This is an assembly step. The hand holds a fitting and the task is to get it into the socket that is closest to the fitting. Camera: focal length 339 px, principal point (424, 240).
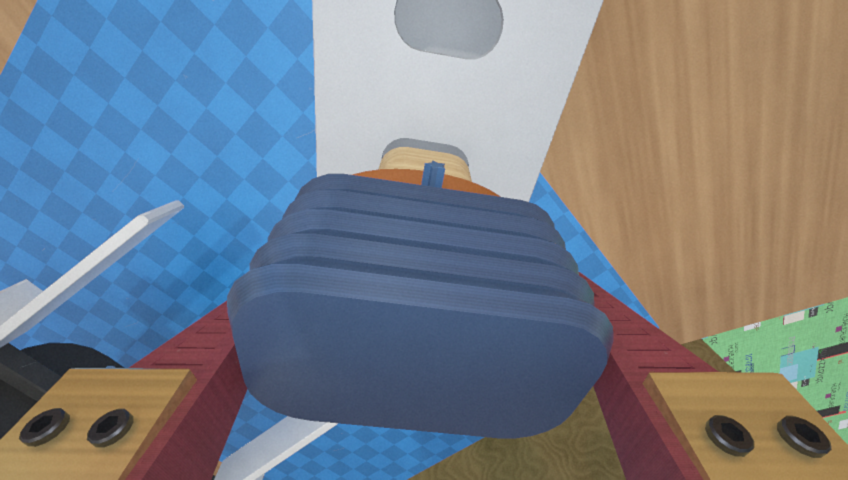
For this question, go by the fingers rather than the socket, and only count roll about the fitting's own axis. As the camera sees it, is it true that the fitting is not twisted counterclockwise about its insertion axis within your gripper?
Yes
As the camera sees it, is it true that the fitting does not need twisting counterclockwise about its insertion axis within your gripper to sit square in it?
No
